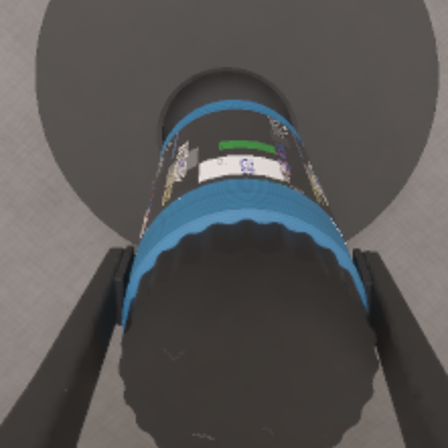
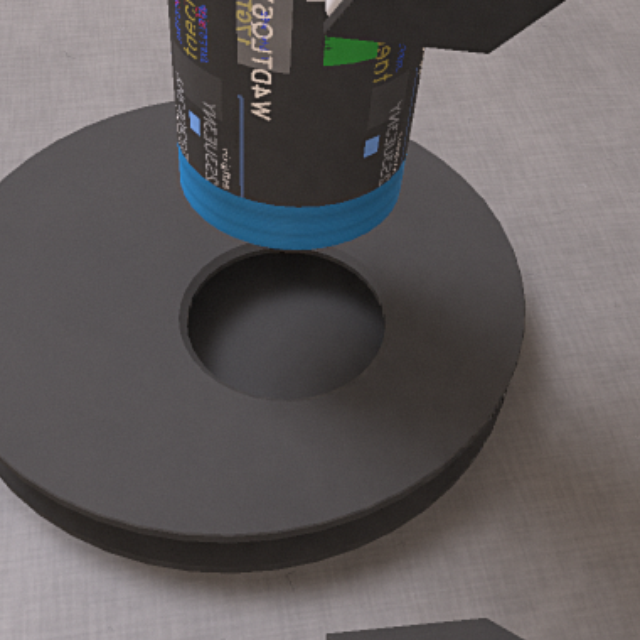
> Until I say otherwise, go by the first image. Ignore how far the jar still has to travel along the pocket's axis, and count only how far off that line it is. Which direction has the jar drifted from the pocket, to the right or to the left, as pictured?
It has drifted to the right.
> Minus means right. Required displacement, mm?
3.2 mm
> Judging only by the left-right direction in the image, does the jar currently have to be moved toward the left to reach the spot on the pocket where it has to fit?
Yes
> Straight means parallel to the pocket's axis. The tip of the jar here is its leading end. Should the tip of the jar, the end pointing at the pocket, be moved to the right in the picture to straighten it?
Yes
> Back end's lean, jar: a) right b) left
a
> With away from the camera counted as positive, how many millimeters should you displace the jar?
2.0 mm
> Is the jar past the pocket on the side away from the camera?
No
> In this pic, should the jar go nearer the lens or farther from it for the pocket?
Farther
